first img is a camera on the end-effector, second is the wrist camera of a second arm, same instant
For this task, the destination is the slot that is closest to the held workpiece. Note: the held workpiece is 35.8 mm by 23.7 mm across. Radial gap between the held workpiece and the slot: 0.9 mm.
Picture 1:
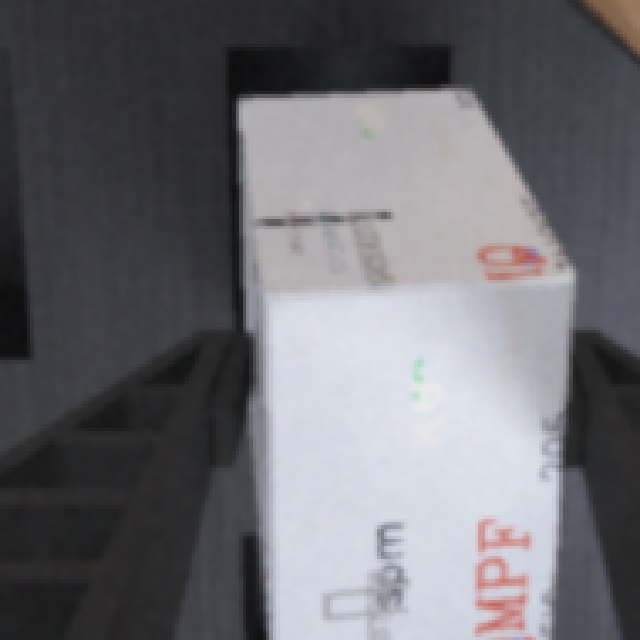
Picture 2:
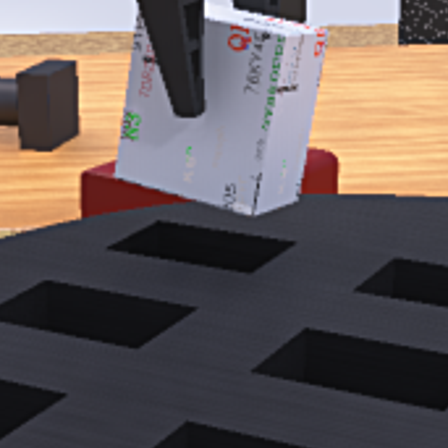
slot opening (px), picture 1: (340, 205)
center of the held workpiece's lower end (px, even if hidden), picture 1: (355, 248)
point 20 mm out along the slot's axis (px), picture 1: (340, 270)
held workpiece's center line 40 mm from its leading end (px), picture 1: (418, 486)
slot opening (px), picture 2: (202, 245)
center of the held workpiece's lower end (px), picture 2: (206, 190)
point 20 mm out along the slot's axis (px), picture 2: (201, 161)
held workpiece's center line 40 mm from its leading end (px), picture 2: (235, 15)
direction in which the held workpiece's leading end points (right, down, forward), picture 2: [-0.16, 0.93, 0.32]
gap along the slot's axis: 12.9 mm
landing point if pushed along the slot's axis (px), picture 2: (206, 244)
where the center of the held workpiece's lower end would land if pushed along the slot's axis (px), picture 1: (354, 208)

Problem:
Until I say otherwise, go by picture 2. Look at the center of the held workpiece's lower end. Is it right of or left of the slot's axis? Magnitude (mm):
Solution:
right, 1.1 mm

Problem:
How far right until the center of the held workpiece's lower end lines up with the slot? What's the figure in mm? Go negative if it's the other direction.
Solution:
-1.1

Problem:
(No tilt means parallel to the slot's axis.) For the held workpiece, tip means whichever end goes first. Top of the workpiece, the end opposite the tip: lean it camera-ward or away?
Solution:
Camera-ward

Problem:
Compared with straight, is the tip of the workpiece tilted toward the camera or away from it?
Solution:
The tip is tilted 2° toward the camera.

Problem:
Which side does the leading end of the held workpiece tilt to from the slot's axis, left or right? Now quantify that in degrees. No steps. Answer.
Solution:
left, 9 deg
